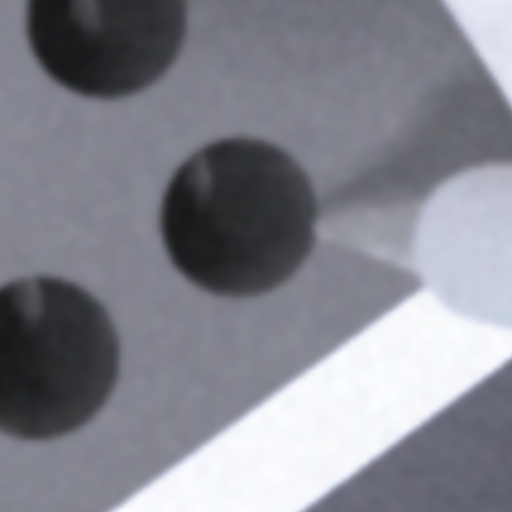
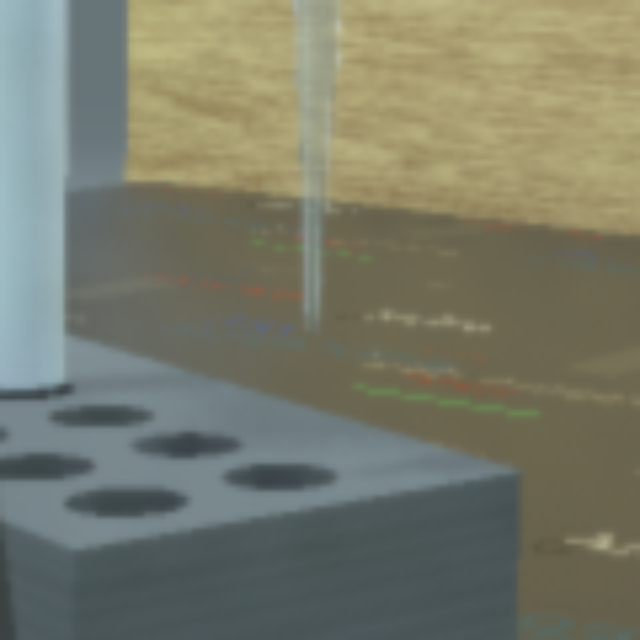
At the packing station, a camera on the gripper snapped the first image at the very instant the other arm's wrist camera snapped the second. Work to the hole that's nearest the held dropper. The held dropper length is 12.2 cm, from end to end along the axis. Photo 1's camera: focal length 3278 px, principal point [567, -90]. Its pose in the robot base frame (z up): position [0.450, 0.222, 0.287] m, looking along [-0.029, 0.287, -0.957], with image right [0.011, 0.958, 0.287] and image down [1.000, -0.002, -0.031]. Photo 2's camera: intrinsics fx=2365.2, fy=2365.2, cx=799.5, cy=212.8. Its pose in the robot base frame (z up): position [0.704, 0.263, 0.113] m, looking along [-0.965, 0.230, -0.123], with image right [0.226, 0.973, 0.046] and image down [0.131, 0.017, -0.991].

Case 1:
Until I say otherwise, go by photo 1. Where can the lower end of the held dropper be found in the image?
[322, 227]
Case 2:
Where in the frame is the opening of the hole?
[239, 217]
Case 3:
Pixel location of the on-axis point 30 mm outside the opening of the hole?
[330, 245]
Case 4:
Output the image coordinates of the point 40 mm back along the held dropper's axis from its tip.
[474, 243]
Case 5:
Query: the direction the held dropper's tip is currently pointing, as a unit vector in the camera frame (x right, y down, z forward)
[-0.29, 0.07, 0.96]
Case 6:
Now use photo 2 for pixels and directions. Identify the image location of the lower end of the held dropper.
[311, 334]
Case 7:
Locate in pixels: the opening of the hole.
[280, 476]
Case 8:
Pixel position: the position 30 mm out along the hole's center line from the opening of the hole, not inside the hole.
[286, 181]
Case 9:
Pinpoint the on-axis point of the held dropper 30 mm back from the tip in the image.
[317, 35]
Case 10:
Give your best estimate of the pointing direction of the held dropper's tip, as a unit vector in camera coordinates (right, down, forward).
[-0.04, 1.00, 0.09]
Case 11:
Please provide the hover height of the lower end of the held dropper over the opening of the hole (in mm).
14.6 mm
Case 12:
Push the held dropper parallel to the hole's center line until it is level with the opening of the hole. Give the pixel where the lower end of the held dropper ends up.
[308, 476]
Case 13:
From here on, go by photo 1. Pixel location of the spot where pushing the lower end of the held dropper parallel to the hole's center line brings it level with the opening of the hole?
[278, 214]
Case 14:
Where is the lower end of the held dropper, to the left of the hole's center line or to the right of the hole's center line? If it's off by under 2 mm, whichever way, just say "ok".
Right
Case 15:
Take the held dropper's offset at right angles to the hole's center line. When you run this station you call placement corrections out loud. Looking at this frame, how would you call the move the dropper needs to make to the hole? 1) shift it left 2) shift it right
1
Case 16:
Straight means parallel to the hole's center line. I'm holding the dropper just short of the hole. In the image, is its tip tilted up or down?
Down
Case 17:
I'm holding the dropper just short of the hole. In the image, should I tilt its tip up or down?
Up
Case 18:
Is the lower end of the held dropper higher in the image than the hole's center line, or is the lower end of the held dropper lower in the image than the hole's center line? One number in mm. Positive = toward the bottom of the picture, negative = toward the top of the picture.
-0.2
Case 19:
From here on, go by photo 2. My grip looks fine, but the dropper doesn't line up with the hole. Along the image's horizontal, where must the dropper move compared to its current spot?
To the left of it.
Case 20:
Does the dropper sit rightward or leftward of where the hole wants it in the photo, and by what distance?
Rightward, 2.8 mm
